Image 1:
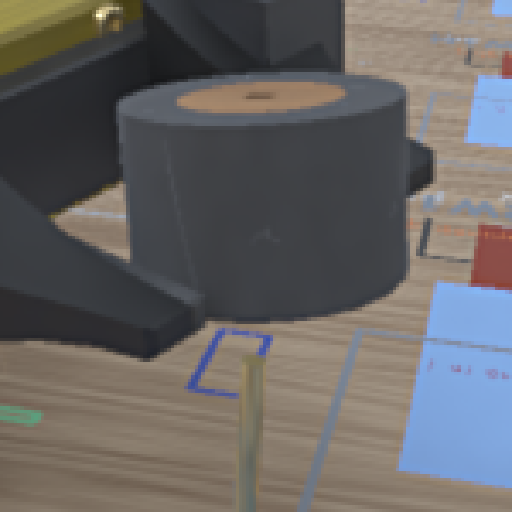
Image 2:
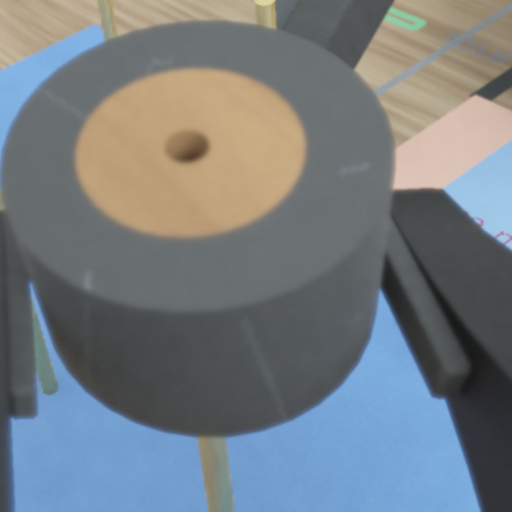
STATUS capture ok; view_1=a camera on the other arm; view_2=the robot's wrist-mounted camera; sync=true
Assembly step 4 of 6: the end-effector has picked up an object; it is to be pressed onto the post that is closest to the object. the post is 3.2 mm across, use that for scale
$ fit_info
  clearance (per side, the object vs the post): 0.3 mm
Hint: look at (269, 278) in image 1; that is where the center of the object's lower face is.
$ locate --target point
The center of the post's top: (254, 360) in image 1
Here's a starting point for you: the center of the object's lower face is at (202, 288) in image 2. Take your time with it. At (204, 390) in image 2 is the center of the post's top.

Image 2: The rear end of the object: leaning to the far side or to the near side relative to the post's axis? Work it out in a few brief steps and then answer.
Bottom at (202, 288)
20 mm back along its center line: (188, 157)
If it were straight, that would be at (183, 134)
The difference has a component of 21.1 px to the near side
At about 7.44 px/mm, that's 21.1 / 7.44 = 2.8 mm
Its rear end leans asin(2.8 / 20) = 8° that way, so its bottom points to the far side
Final answer: Near side

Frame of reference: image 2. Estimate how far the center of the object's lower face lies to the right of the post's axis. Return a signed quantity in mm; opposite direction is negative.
+1.1

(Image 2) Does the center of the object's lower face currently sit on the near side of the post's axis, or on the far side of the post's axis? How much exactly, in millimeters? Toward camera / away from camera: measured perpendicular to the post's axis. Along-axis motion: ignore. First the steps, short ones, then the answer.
Image 2: bottom at (202, 288), post at (204, 390)
Image 1: bottom at (269, 278), post at (254, 360)
Let g be the gap along the axis, d the offset away from image 2's camera, and s the offset to the right in image 2
s ≈ 1.1 mm
In image 2 it looks 9.8 mm out along the axis: 0.59 g + 0.81 d - 0.01 s = 9.8
In image 1 it looks 9.7 mm out along the axis: 0.89 g - 0.34 d - 0.32 s = 9.7
Solving: g = 12.5 mm, d = 3.0 mm
Final answer: 3.0 mm to the far side

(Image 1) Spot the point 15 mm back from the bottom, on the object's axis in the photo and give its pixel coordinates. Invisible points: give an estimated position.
(263, 152)

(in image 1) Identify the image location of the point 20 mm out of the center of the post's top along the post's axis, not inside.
(262, 208)

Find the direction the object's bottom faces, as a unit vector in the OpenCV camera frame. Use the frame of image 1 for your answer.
[0.06, 0.94, 0.33]

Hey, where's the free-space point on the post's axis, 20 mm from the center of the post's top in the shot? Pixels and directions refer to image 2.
(186, 260)

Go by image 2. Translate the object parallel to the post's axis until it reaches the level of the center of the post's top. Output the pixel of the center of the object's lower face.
(212, 366)

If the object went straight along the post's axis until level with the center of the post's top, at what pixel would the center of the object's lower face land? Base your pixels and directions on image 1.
(264, 372)

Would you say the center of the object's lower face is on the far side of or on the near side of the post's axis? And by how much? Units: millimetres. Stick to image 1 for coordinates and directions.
3.0 mm to the near side

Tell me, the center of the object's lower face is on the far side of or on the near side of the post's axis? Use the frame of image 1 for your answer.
Near side
